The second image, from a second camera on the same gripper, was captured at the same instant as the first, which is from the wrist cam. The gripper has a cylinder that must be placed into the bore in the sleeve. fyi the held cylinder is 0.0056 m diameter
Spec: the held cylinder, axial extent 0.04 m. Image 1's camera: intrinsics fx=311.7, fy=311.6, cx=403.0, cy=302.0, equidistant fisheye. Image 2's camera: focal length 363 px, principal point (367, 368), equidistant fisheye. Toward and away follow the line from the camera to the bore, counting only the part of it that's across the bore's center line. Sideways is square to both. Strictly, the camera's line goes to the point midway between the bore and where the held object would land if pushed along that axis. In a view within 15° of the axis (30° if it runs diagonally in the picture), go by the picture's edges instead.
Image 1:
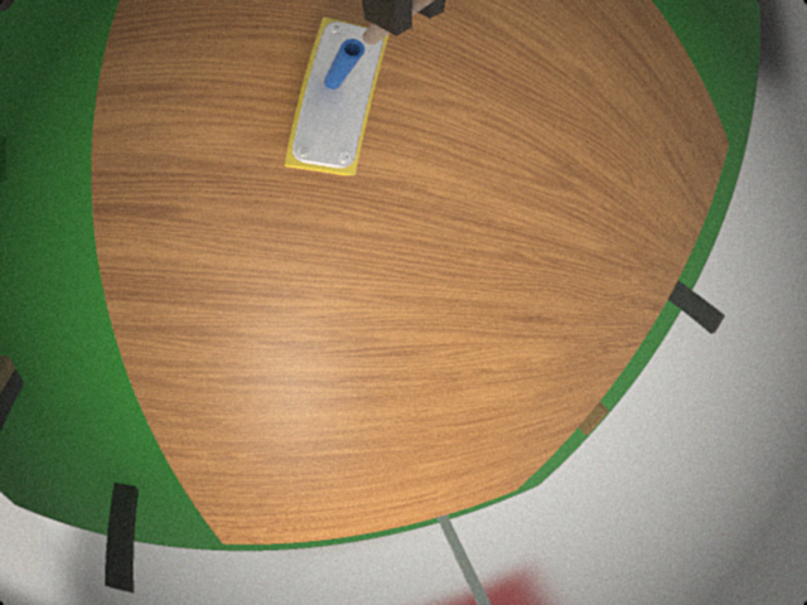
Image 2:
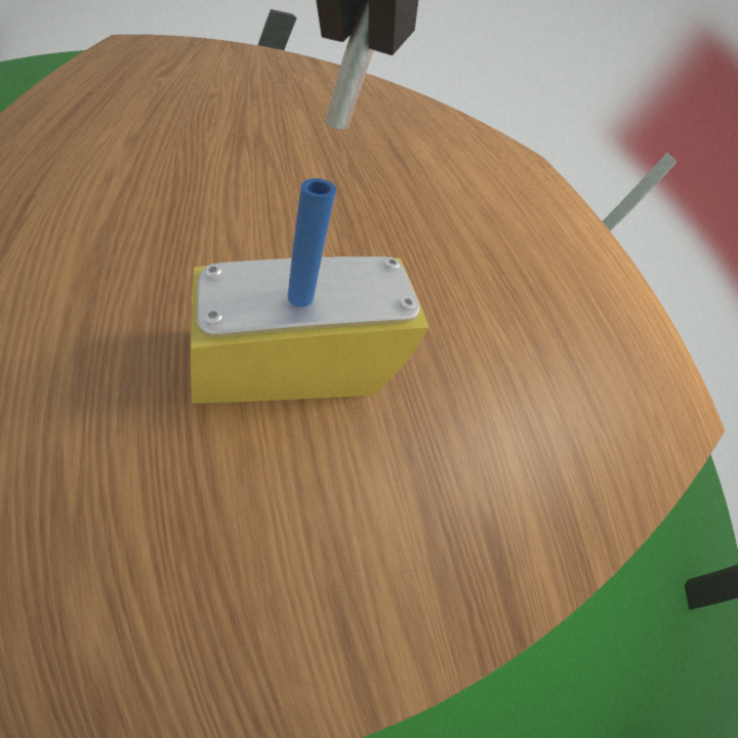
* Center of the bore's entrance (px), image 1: (352, 48)
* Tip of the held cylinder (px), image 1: (370, 37)
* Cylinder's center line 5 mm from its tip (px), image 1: (376, 32)
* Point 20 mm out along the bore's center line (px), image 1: (368, 25)
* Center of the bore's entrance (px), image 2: (318, 187)
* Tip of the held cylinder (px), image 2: (336, 125)
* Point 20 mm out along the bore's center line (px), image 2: (333, 114)
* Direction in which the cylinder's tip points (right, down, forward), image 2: [-0.29, 0.54, 0.79]
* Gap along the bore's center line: 16.1 mm
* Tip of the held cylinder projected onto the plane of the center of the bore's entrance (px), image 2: (324, 182)
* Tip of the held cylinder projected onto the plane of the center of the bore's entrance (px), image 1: (358, 54)
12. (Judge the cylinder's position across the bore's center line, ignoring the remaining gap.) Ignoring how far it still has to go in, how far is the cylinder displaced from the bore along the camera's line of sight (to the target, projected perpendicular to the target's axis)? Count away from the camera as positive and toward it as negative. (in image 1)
-1.0 mm
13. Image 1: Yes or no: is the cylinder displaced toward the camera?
Yes
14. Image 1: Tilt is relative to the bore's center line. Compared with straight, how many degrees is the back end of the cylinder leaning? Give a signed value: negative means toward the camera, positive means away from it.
-3°
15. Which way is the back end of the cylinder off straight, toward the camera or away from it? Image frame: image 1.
Toward the camera, by 3°.
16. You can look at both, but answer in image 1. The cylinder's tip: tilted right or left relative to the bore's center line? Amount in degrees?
Left, 4 deg
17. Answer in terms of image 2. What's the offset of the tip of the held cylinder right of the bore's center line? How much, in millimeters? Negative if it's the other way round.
+1.0
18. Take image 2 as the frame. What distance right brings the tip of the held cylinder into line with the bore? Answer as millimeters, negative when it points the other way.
-1.0
